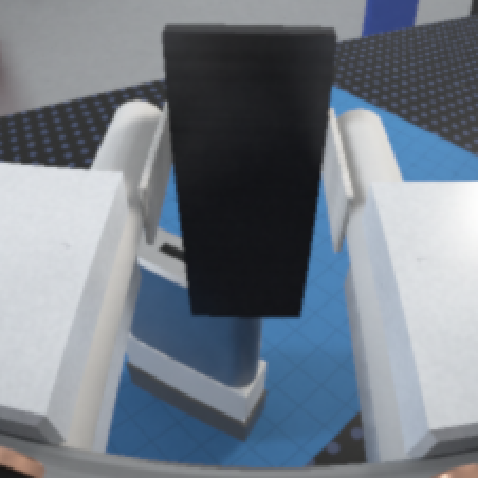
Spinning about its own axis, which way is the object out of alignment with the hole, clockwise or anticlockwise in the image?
It's out anticlockwise.

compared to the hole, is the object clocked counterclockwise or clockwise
counterclockwise

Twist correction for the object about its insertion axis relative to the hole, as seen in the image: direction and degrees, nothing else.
clockwise 26°

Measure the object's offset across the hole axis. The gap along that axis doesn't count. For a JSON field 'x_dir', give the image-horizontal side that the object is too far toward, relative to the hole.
right

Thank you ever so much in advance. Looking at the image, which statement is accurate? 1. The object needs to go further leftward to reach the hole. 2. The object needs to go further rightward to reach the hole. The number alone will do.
1

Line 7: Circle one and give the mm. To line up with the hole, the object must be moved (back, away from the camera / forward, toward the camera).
Back, away from the camera, 18.9 mm

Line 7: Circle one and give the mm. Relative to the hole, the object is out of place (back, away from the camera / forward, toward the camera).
Forward, toward the camera, 18.9 mm
